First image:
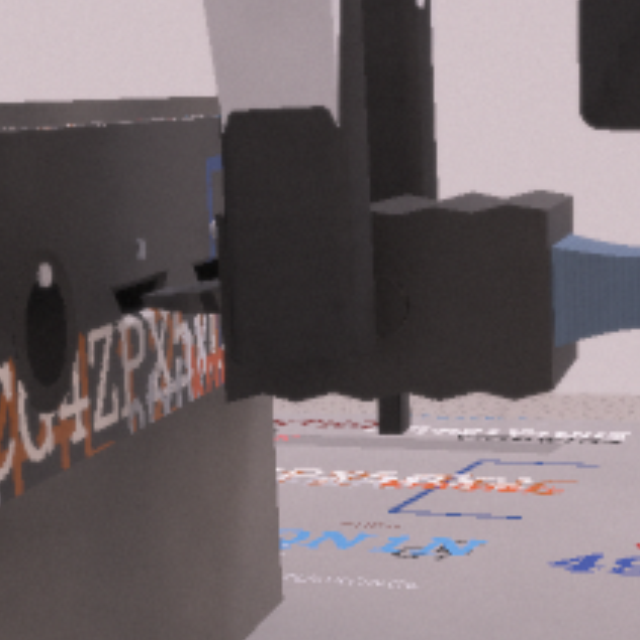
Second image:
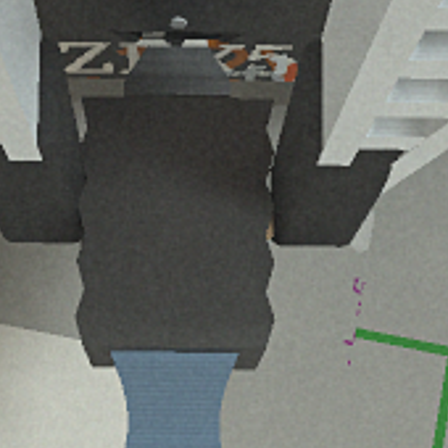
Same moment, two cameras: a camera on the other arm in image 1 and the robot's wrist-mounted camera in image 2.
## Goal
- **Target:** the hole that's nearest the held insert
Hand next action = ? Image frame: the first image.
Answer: It's lined up and straight, so slide it straight in.
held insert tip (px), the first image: [153, 298]
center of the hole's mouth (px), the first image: [142, 298]
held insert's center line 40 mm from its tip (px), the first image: [567, 288]
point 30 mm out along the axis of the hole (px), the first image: [447, 291]
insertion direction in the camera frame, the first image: [-0.97, 0.02, 0.25]
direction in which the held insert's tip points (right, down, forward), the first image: [-0.97, 0.02, 0.25]
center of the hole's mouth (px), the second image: [178, 39]
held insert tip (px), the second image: [178, 48]
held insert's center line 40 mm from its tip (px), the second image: [174, 362]
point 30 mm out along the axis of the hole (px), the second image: [175, 271]
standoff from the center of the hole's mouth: 1.2 mm
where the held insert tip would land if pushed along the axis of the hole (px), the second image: [178, 39]
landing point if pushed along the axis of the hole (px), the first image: [142, 298]
